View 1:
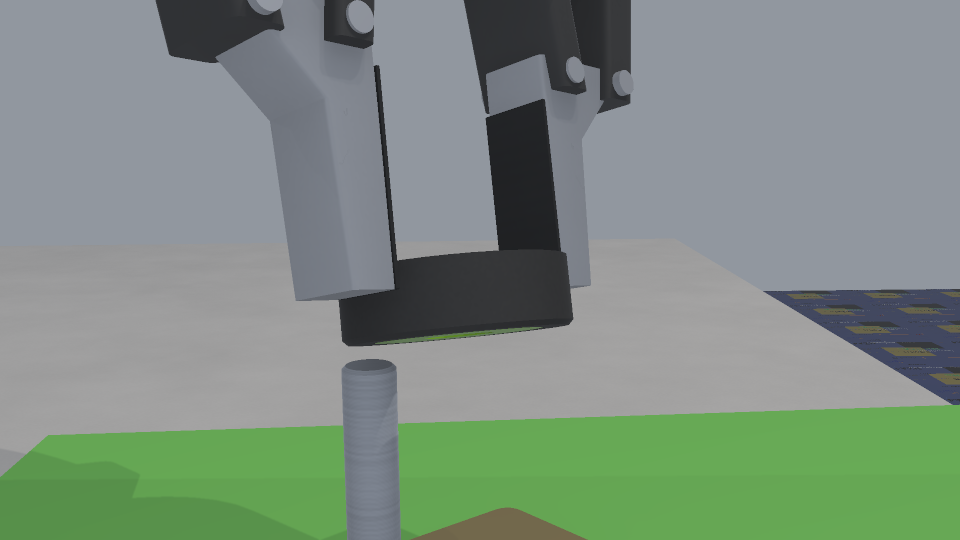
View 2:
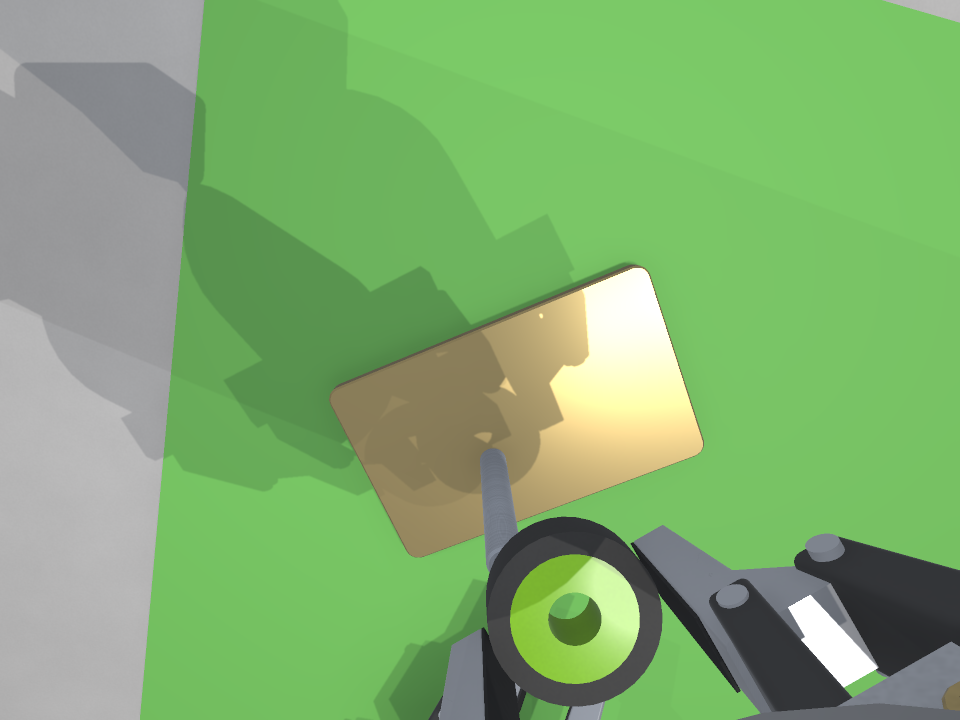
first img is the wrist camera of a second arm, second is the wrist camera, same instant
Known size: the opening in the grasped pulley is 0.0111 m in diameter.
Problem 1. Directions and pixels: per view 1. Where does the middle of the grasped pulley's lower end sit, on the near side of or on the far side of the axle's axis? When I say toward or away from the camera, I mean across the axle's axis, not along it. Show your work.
View 1: leading end at (458, 335), axle at (368, 364)
View 2: leading end at (565, 594), axle at (504, 564)
Let g be the gap along the axis, d the offset away from view 1's camera, and s the offset to the right in view 1
s ≈ 14.3 mm
In view 1 it looks 4.0 mm out along the axis: 0.97 g + 0.25 d - 0.01 s = 4.0
In view 2 it looks 7.8 mm out along the axis: 0.6 g - 0.75 d + 0.27 s = 7.8
Solving: g = 4.7 mm, d = -1.5 mm
Answer: near side

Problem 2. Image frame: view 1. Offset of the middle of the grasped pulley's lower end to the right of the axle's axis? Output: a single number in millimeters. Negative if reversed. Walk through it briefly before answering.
Leading end at (458, 335), axle at (368, 364)
Gap along the axis ≈ 4.6 mm
Pushed straight on, it lands at (459, 364)
Its miss has a component of 90.3 px right
Scale that way ≈ 6.33 px/mm
Offset = 90.3 / 6.33 = 14.3 mm
Answer: 14.3

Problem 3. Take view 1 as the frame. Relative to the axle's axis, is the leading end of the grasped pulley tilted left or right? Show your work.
Leading end at (458, 335)
10 mm back along its center line: (452, 272)
If it were straight, that would be at (457, 272)
The difference has a component of 4.4 px left
At about 6.36 px/mm, that's 4.4 / 6.36 = 0.7 mm
Its rear end leans asin(0.7 / 10) = 4° that way, so its leading end points right
Answer: right

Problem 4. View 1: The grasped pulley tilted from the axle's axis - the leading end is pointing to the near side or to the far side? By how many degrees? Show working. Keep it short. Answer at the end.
If it were straight, the grasped pulley would be seen about 77° from end-on
It's seen about 92° from end-on
Its rear end leans 92 - 77 = 15° to the far side, so its leading end points to the near side
Answer: near side, 15 degrees
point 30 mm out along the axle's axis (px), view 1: (363, 175)
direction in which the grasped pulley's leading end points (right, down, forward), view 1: [0.10, 0.99, -0.09]
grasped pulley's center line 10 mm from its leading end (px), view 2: (573, 616)
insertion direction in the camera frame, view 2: [-0.01, -0.26, 0.97]
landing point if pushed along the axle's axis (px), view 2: (561, 581)

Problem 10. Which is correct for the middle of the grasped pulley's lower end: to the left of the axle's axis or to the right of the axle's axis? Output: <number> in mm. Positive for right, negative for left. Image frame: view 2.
12.4

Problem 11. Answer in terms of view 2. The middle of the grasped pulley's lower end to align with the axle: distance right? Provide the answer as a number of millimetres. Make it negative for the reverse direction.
-12.4
